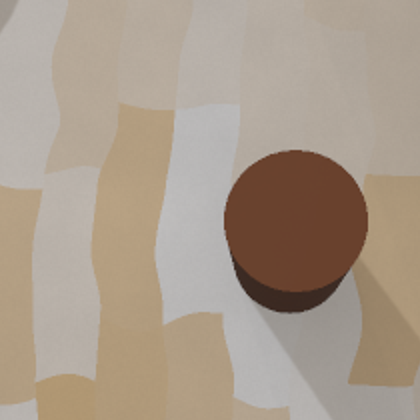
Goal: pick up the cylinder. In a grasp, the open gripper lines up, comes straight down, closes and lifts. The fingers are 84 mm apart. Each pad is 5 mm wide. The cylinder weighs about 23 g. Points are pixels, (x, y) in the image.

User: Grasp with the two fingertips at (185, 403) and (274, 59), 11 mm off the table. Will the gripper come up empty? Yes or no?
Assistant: Yes
